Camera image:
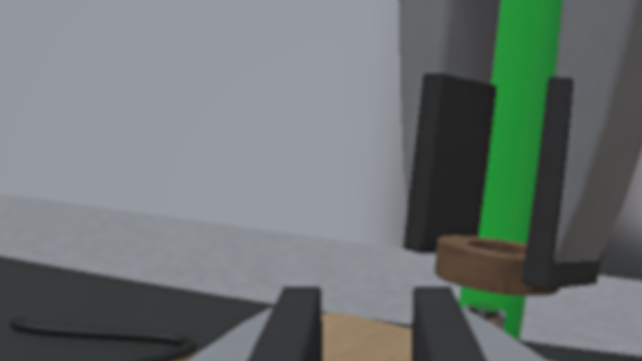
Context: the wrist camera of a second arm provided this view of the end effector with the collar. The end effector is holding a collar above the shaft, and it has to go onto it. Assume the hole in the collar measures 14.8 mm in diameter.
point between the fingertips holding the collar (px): (496, 266)
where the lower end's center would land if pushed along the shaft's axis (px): (492, 310)
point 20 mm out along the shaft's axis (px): (497, 215)
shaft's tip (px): (484, 306)
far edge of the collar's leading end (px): (498, 270)
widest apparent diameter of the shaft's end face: 33 px
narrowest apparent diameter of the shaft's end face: 7 px
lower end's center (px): (496, 281)
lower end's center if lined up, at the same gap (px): (488, 278)
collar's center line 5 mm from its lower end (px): (500, 257)
